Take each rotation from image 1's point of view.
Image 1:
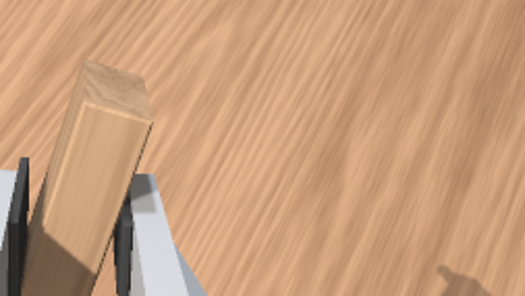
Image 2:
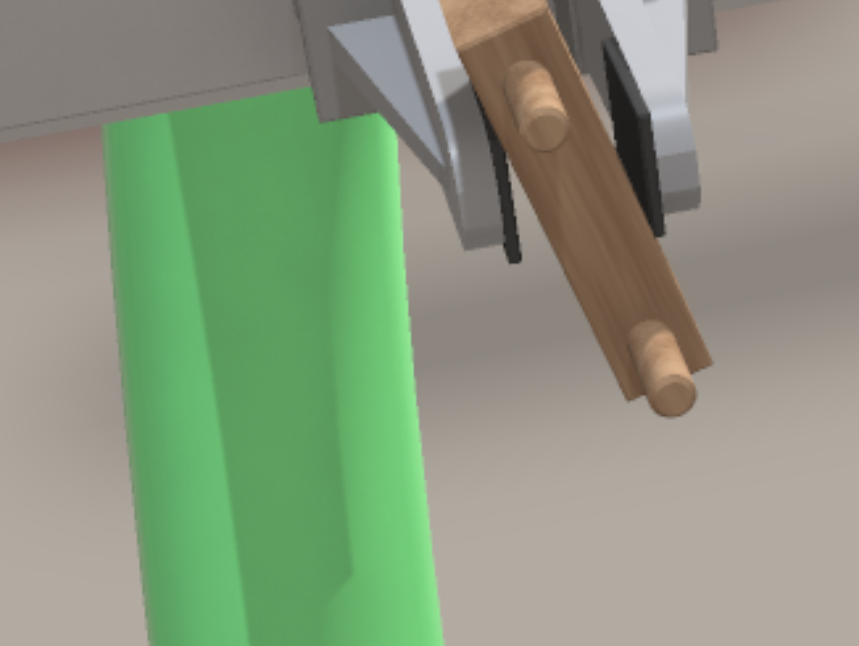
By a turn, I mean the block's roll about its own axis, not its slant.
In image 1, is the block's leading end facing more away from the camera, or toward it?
away
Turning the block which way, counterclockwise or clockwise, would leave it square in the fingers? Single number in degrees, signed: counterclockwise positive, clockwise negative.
16
